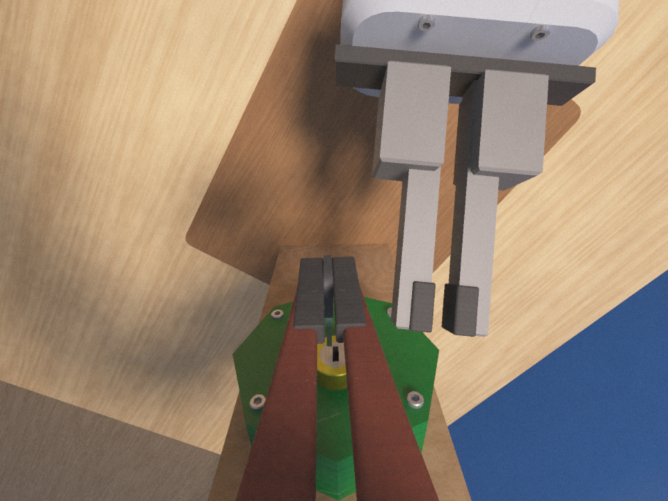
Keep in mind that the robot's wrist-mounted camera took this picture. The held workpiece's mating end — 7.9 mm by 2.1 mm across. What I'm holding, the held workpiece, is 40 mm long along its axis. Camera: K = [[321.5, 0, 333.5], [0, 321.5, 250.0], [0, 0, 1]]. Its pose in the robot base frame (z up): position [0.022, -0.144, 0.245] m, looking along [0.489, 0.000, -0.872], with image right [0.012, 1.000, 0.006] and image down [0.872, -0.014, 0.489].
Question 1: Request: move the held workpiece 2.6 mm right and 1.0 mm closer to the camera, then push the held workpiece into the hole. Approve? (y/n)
Yes. It's already straight, so go ahead.

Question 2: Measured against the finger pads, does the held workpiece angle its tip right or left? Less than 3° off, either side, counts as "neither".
neither

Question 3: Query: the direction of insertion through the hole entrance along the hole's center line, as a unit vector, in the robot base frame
[1.00, 0.01, 0.00]

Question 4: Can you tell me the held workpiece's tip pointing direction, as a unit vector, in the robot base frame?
[1.00, -0.01, 0.00]

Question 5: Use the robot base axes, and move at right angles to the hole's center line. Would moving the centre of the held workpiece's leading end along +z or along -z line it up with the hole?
+z

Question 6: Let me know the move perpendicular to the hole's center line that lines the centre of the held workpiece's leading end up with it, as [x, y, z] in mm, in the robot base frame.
[0.0, 2.6, 0.9]

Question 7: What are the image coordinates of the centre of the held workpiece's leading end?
(329, 344)

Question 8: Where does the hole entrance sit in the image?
(335, 353)

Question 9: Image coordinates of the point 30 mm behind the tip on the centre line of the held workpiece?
(328, 285)

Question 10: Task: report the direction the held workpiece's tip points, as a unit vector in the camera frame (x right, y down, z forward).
[0.01, 0.87, 0.49]

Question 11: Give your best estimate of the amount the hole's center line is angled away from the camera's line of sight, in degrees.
43°

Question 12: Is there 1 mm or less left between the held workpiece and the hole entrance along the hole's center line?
no

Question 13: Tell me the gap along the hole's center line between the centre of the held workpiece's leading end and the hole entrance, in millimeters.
4.6 mm

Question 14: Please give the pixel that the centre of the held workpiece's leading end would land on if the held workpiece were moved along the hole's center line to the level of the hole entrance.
(329, 352)

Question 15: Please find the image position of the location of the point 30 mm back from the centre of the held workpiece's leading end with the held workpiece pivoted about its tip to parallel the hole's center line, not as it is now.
(327, 285)
